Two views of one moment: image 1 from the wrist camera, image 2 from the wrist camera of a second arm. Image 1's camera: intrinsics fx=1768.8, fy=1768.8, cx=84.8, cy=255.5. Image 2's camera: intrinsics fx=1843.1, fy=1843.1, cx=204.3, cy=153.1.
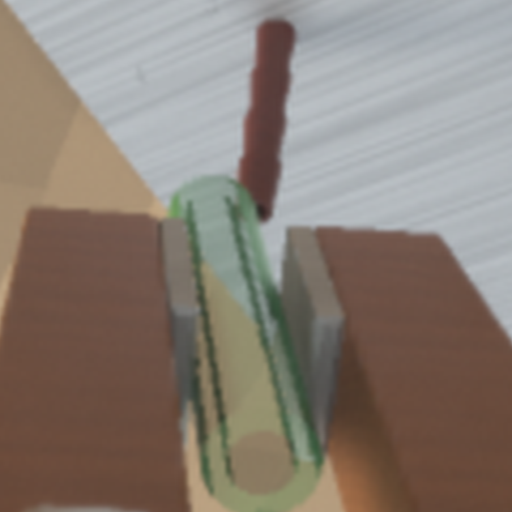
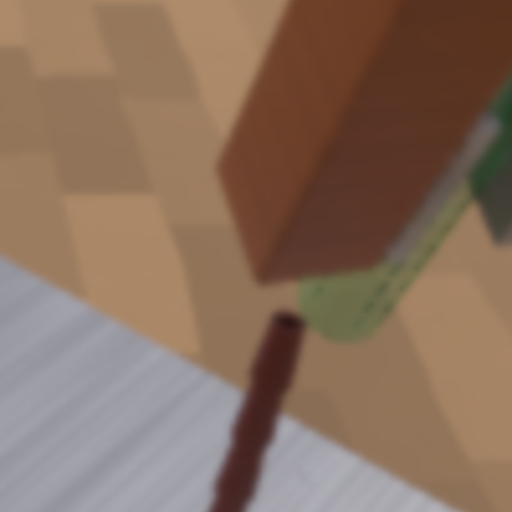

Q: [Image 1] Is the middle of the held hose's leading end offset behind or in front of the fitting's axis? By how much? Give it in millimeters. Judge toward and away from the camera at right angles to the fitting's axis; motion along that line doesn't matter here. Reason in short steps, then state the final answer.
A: Image 1: leading end at [211, 214], fitting at [254, 212]
Image 2: leading end at [339, 305], fitting at [289, 321]
Let g be the gap along the axis, d the offset away from image 1's camera, and s the offset to the right in image 1
s ≈ -3.7 mm
In image 1 it looks 0.7 mm out along the axis: 0.67 g + 0.74 d + 0.01 s = 0.7
In image 2 it looks 3.6 mm across the axis (right is positive): -0.6 d - 0.8 s = 3.6
Solving: g = 2.3 mm, d = -1.1 mm
Final answer: 1.1 mm in front
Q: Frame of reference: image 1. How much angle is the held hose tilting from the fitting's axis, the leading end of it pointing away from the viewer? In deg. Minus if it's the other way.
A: 24
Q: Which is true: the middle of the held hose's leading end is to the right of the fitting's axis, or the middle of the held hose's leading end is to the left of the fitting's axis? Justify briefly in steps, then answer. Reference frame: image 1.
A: Leading end at [211, 214], fitting at [254, 212]
Gap along the axis ≈ 2.2 mm
Pushed straight on, it lands at [213, 198]
Its miss has a component of 42.8 px to the left
Scale that way ≈ 11.52 px/mm
Offset = 42.8 / 11.52 = 3.7 mm
Final answer: Left
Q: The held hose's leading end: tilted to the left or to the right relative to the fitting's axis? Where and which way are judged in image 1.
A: Left
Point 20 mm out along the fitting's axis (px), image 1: [234, 381]
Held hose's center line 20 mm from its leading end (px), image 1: [228, 301]
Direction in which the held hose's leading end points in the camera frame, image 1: [0.00, -0.35, 0.94]
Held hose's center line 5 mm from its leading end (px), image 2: [359, 276]
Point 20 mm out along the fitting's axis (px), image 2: [354, 119]
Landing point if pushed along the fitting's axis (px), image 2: [332, 325]
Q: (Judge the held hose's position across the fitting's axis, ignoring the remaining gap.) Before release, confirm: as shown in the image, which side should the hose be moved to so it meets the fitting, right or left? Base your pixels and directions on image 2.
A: Left
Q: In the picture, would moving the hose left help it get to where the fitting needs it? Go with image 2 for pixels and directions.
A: Yes
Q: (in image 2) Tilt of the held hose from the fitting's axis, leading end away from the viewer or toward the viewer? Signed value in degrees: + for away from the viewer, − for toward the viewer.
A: 24
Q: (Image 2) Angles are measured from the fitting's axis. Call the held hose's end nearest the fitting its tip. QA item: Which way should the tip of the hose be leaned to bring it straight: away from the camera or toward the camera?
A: The tip should be leaned 24° toward the camera.
